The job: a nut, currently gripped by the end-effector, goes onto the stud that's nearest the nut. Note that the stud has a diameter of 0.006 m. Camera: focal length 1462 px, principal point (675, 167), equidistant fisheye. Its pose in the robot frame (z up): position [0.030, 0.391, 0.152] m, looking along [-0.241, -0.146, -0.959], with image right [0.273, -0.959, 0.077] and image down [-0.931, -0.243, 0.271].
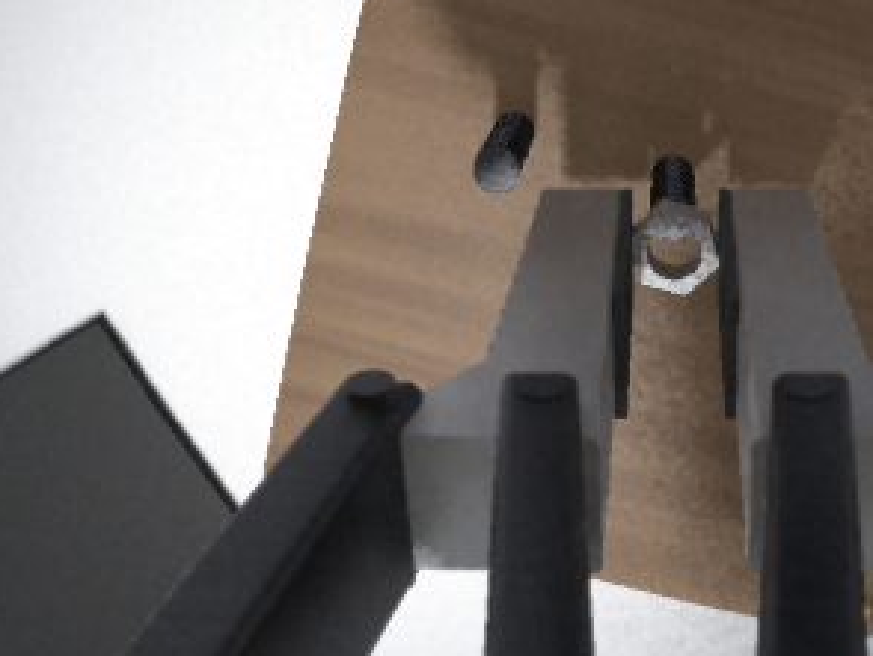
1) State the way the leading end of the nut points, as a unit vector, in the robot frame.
[0.05, -0.10, -0.99]
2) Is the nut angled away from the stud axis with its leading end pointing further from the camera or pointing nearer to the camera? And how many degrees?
nearer, 2°
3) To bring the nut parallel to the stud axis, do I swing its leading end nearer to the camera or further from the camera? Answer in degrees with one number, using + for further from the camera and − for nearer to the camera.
2
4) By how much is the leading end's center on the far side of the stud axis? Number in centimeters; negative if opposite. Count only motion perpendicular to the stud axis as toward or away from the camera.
0.25
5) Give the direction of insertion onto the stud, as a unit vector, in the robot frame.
[0.00, -0.08, -1.00]
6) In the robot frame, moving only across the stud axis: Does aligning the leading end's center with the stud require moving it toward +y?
yes
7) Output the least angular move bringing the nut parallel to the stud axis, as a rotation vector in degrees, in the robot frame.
[1, 3, 0]
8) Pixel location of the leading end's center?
(675, 239)
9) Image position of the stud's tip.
(672, 219)
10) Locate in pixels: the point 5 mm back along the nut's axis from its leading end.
(674, 253)
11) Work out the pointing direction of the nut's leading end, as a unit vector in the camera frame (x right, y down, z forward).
[0.04, -0.29, 0.96]
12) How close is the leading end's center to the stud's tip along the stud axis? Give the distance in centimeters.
0.04 cm
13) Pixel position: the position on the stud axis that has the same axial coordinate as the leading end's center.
(672, 220)
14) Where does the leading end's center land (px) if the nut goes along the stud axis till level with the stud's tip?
(675, 238)
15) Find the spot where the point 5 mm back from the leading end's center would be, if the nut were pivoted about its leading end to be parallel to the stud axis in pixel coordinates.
(675, 251)
